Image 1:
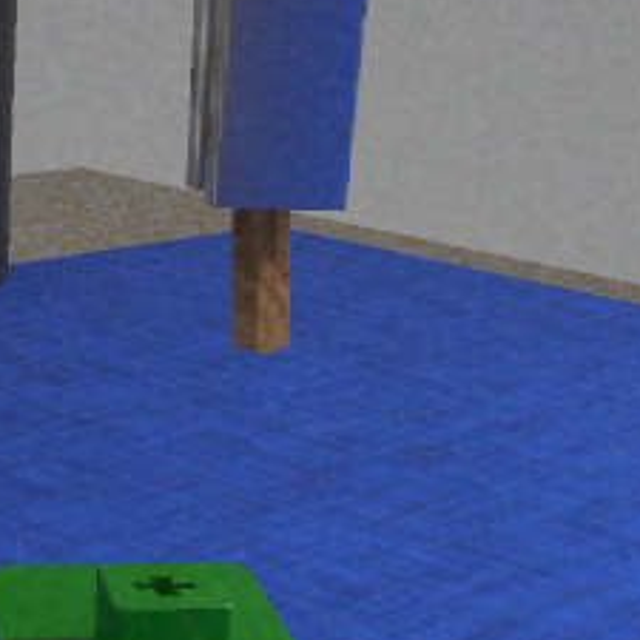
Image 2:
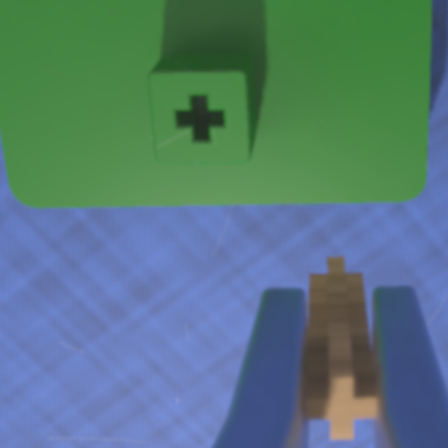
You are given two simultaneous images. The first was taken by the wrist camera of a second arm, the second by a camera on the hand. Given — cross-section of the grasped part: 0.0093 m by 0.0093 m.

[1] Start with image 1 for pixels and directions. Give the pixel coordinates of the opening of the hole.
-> (163, 584)
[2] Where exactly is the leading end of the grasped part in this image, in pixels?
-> (260, 346)
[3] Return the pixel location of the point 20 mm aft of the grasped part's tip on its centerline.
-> (260, 228)
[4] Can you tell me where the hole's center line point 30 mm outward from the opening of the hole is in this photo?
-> (173, 404)
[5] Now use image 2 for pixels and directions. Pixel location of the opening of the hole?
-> (200, 118)
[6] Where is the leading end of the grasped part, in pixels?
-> (336, 281)
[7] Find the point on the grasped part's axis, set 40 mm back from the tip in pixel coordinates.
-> (341, 405)
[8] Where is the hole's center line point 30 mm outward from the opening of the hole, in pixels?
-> (176, 172)
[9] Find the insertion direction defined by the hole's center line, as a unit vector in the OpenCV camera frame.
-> [-0.02, -0.39, 0.92]
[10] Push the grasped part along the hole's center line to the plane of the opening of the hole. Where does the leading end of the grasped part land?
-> (334, 207)
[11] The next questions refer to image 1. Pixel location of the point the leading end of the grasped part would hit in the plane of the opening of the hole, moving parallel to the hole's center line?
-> (247, 527)
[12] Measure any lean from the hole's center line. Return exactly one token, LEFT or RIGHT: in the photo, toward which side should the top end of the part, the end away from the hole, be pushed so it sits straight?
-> RIGHT
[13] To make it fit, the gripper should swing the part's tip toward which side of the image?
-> Left
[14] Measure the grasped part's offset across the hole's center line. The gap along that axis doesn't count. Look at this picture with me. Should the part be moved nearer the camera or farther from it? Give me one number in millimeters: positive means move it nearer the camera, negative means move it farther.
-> +30.0 mm
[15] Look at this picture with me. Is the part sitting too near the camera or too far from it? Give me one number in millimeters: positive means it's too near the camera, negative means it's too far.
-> -30.0 mm
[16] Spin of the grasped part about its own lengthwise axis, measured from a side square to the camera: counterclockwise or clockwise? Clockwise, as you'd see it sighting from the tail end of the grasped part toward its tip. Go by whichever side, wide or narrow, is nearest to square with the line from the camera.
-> Counterclockwise
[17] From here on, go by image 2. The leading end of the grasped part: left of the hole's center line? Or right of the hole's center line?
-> Right
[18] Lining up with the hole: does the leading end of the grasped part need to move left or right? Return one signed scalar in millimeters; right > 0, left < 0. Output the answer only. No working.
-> -29.9
